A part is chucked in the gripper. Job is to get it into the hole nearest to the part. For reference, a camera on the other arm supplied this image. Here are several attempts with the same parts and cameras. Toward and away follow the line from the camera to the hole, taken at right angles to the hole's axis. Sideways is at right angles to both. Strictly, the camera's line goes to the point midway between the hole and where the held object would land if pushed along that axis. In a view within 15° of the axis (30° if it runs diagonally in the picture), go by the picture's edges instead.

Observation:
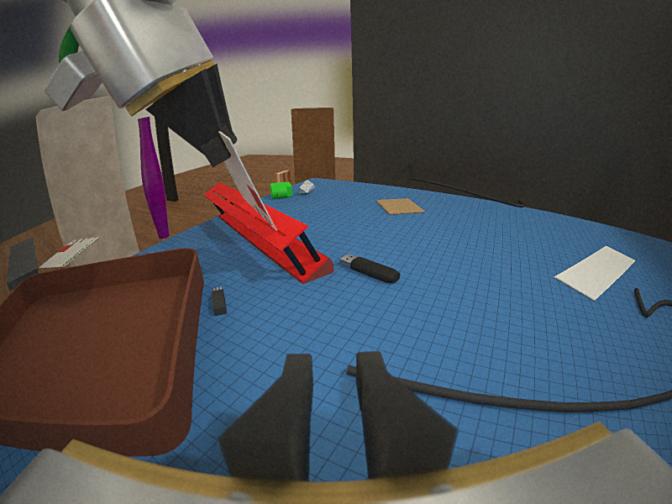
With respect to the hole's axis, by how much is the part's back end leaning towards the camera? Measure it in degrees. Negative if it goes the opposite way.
17

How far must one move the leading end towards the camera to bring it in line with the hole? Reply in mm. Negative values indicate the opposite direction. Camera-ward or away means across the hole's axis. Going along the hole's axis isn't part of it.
10.1

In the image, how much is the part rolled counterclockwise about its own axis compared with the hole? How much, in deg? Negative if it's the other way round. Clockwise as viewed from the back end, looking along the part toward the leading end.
-4

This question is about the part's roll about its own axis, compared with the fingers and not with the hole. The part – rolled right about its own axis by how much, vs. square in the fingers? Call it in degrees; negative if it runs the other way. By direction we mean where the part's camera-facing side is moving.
29

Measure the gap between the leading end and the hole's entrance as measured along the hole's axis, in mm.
8.8 mm

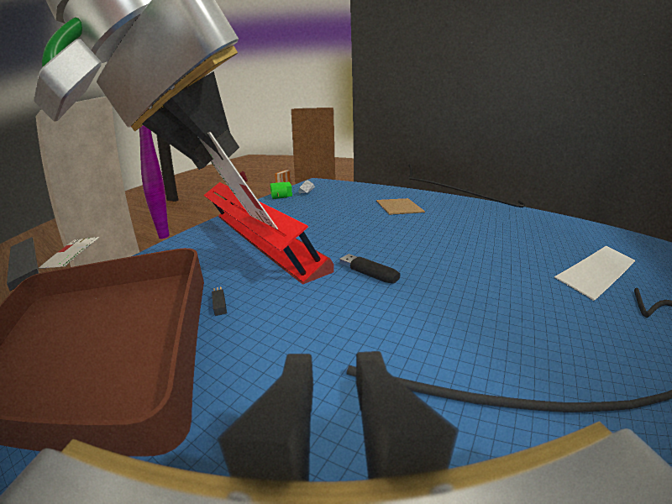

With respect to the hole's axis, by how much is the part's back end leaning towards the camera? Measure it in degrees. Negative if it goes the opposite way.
-2

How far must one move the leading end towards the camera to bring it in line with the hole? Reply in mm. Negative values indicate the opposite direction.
8.8

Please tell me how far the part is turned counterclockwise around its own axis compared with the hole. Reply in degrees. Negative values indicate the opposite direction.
1

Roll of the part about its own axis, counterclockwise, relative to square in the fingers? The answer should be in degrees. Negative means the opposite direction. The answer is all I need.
-24

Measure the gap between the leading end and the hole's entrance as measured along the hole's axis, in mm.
1.4 mm

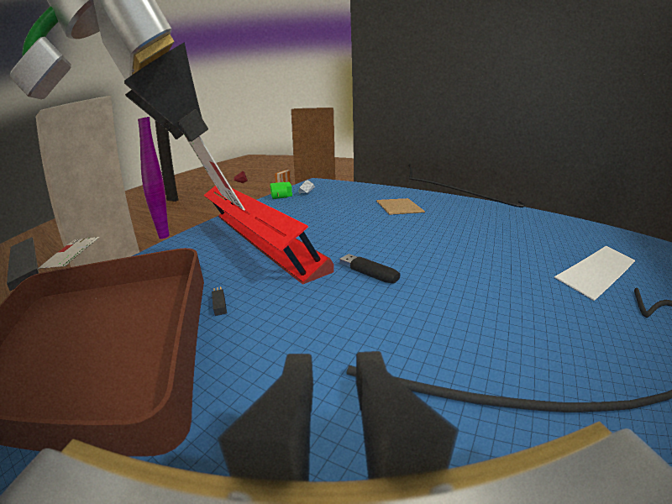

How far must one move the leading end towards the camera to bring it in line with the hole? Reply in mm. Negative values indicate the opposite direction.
16.4

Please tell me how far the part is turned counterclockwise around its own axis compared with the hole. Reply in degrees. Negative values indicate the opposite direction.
-1

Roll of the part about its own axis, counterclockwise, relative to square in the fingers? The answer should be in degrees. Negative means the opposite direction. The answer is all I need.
0

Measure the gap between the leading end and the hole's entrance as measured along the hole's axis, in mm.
27.8 mm

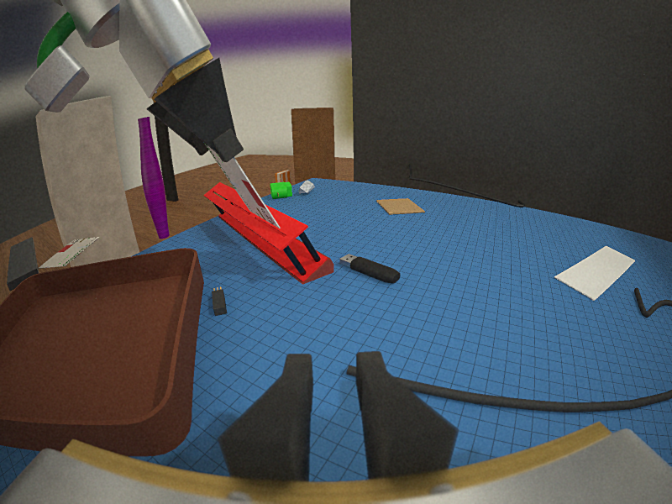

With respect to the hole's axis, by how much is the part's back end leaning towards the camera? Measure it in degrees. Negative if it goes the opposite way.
0

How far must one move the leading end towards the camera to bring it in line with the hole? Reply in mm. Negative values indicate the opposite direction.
0.0

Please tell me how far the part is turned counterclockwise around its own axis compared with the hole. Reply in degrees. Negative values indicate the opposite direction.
0

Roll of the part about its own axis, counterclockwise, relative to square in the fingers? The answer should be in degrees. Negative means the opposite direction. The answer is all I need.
0

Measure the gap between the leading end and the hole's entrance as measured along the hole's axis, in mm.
7.4 mm

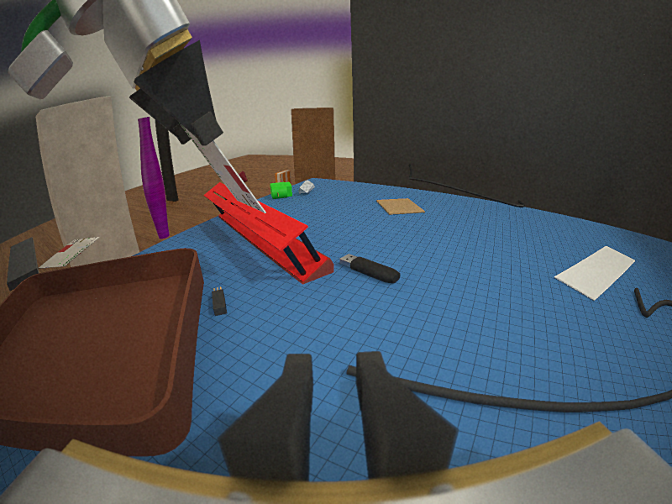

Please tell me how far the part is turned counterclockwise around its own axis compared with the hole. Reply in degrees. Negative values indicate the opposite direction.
2

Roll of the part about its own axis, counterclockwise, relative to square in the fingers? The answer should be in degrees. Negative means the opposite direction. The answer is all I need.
0

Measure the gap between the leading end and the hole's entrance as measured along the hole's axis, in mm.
22.9 mm

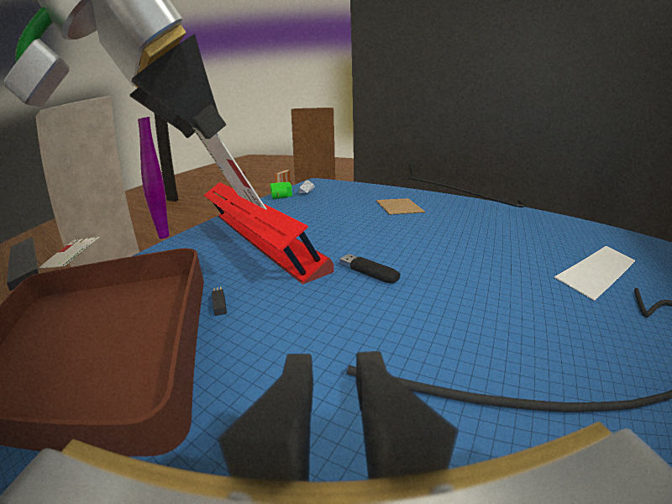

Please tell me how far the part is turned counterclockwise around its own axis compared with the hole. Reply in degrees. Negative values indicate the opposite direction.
0

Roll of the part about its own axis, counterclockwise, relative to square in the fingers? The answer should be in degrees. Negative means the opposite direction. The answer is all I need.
0

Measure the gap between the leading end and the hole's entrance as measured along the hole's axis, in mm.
25.6 mm

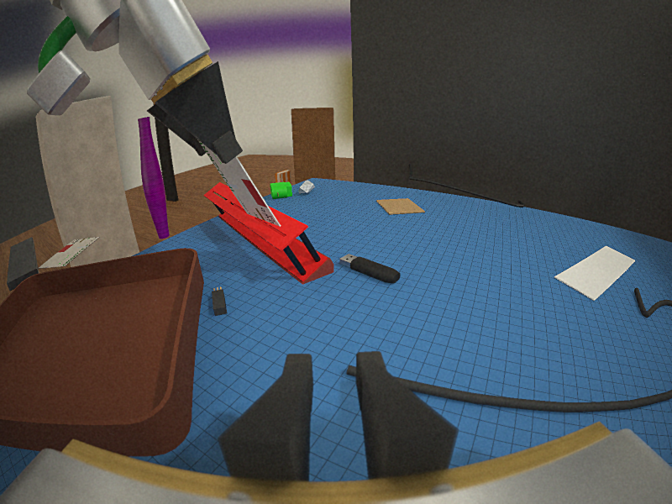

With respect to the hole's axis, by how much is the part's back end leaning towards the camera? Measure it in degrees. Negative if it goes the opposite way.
-1

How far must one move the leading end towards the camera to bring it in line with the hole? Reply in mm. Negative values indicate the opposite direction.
3.3

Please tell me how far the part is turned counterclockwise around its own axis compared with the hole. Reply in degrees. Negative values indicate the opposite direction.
5

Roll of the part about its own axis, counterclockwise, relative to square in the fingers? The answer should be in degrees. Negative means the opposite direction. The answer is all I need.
5

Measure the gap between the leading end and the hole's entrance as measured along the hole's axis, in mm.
6.1 mm

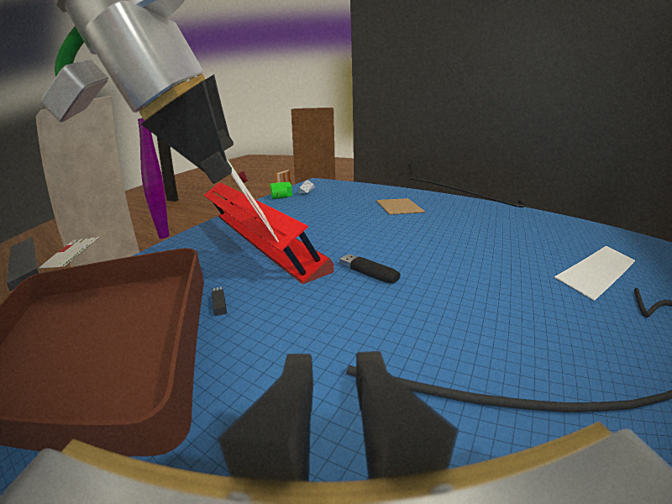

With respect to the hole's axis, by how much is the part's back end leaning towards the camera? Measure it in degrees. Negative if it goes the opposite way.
0

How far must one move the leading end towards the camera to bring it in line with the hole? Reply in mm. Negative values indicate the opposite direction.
-2.4

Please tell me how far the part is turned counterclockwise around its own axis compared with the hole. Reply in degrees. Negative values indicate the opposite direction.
-15

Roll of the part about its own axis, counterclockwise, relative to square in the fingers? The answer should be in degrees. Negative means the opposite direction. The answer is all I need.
9

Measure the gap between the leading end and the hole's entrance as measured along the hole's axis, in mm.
0.4 mm
